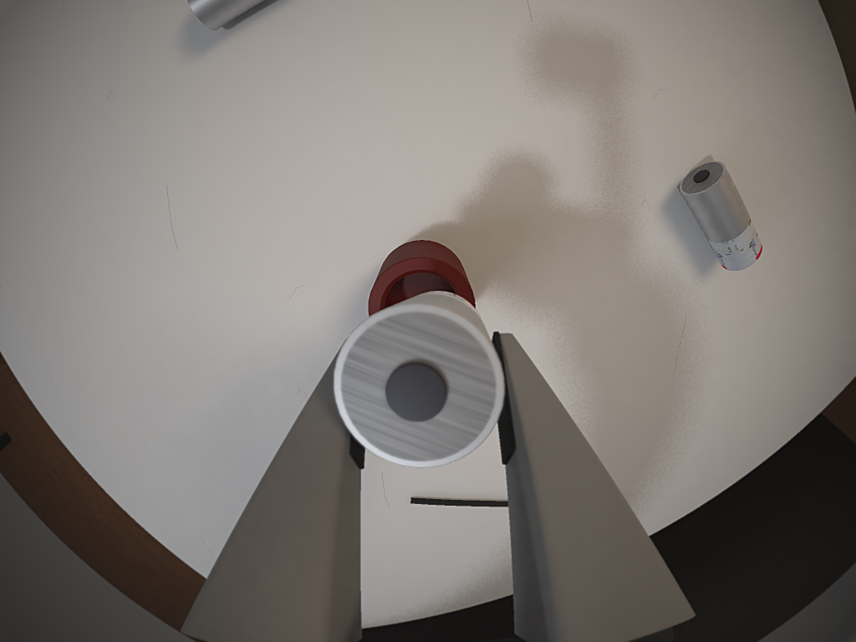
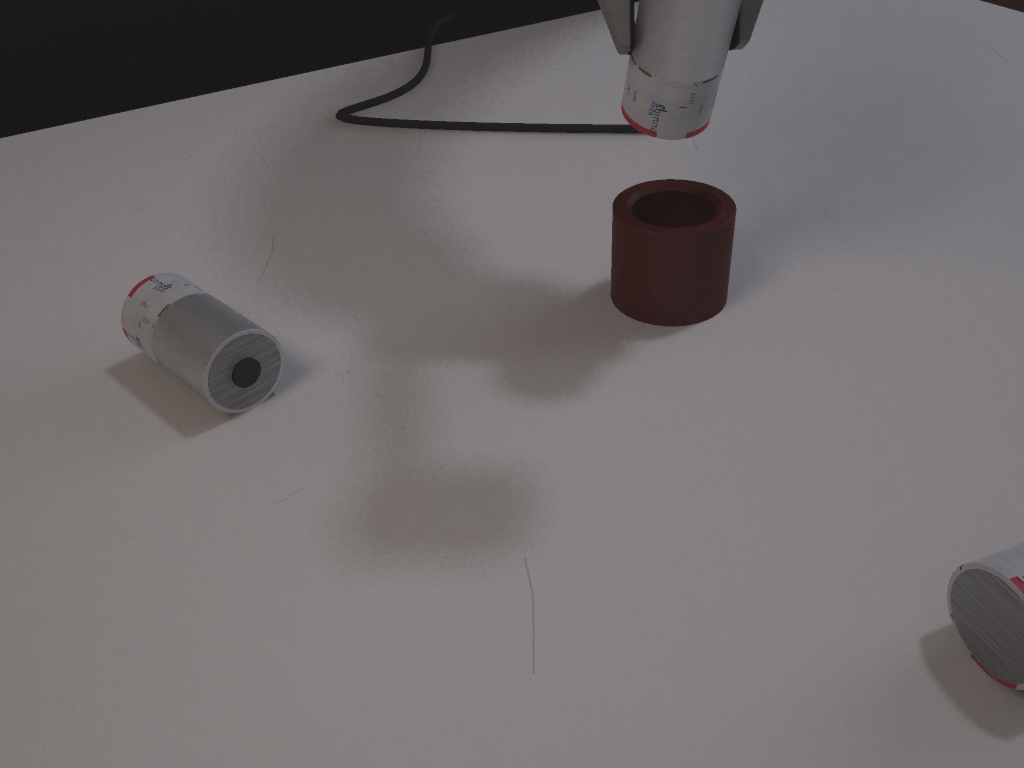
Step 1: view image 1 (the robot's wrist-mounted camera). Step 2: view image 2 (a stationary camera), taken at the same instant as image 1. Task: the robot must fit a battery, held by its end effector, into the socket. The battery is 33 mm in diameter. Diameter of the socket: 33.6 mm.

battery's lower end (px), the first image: (438, 338)
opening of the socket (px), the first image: (421, 310)
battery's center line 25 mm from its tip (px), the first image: (432, 353)
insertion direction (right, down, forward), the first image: [-0.01, -0.38, 0.92]
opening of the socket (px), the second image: (674, 205)
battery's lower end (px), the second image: (665, 111)
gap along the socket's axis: 40 mm
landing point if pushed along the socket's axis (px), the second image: (660, 211)
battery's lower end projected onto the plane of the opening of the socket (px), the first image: (435, 300)
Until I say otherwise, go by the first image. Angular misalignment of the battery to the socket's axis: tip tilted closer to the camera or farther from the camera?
farther
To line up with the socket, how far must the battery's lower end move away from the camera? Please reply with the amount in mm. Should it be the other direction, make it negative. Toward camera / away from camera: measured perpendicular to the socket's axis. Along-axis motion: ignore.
5
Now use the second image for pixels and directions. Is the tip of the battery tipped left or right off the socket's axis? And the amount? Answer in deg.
8° left
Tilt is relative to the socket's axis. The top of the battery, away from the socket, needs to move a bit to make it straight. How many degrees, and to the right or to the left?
8° to the left
